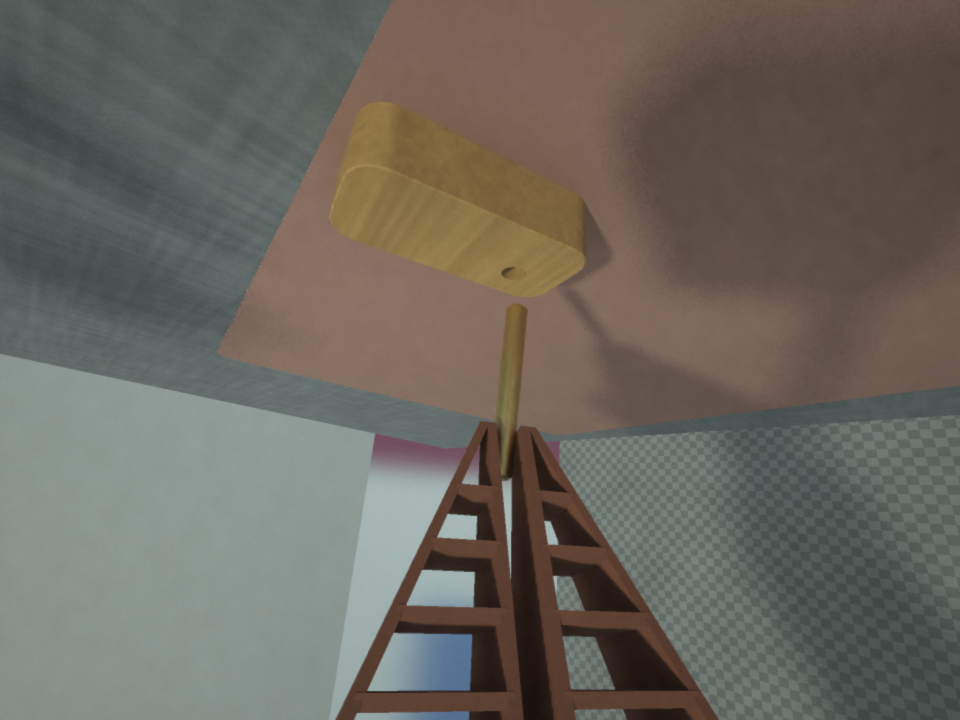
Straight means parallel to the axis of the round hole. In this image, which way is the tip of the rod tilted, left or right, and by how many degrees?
Right, 2 degrees

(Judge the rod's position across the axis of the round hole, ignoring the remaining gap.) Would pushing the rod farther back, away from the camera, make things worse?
Yes

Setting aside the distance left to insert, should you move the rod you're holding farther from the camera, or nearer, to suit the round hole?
Nearer

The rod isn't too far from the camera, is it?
Yes, it is.

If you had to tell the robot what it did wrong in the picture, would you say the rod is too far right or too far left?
I'd say it's too far right.

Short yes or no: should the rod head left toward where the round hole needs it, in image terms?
Yes
